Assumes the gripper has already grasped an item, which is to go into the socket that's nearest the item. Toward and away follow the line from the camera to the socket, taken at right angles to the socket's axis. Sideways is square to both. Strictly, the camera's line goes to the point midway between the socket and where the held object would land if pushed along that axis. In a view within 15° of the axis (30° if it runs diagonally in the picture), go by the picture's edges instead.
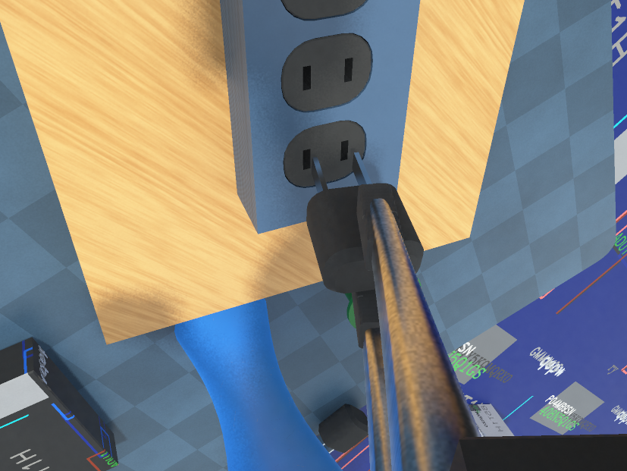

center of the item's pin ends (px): (334, 161)
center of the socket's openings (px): (325, 155)
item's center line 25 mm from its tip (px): (356, 221)
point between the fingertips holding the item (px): (369, 241)
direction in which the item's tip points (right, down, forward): [-0.18, -0.68, 0.71]
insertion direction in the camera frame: [-0.35, -0.57, 0.74]
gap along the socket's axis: 5 mm
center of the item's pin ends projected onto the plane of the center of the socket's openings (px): (327, 152)
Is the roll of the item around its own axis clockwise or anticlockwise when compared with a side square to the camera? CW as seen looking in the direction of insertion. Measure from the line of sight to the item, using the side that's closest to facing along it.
clockwise
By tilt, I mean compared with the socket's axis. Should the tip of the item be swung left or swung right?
It should be swung left.
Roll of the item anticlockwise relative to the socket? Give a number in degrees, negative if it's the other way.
0
